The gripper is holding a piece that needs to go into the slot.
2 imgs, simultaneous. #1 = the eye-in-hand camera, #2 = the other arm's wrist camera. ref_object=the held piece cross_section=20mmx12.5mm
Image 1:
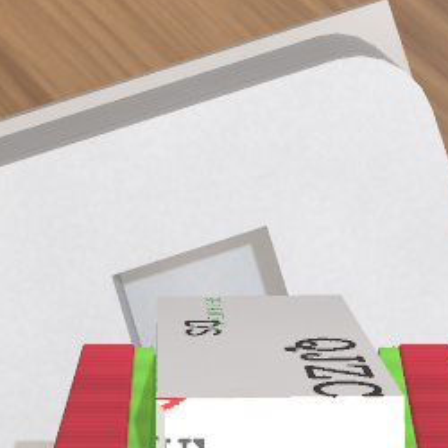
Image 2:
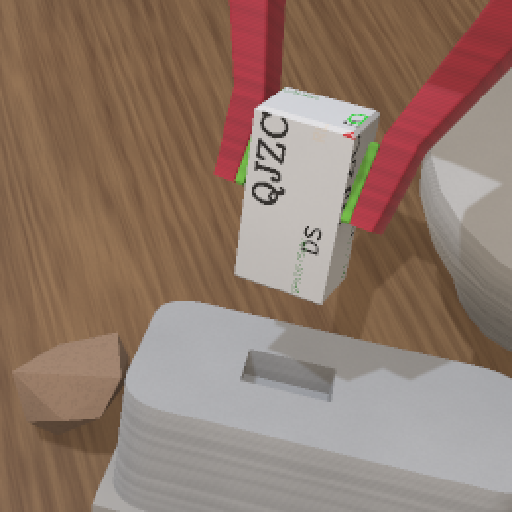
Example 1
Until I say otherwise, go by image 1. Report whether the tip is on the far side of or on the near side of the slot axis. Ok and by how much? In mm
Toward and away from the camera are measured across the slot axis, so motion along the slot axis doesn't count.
1.4 mm to the near side
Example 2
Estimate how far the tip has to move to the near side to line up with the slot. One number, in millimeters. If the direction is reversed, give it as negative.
-1.4
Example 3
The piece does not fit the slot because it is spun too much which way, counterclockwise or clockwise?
clockwise
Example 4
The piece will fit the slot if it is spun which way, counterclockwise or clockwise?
counterclockwise
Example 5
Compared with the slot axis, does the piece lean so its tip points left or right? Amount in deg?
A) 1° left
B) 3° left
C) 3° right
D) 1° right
B
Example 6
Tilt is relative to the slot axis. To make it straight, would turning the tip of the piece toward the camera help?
Yes
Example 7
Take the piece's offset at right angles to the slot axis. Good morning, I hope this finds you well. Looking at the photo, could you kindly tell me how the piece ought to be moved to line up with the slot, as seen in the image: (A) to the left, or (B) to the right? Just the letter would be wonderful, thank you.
A
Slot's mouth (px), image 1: (204, 301)
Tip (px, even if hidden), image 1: (248, 354)
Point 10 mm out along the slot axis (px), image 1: (204, 327)
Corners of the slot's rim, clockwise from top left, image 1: (111, 275), (266, 225), (298, 327), (142, 378)
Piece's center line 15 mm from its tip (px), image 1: (260, 398)
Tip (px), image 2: (289, 278)
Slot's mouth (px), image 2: (289, 374)
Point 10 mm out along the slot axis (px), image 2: (298, 338)
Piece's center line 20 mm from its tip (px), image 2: (304, 192)
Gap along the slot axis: 24.0 mm
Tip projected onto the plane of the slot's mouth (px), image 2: (267, 369)
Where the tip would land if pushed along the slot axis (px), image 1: (243, 288)
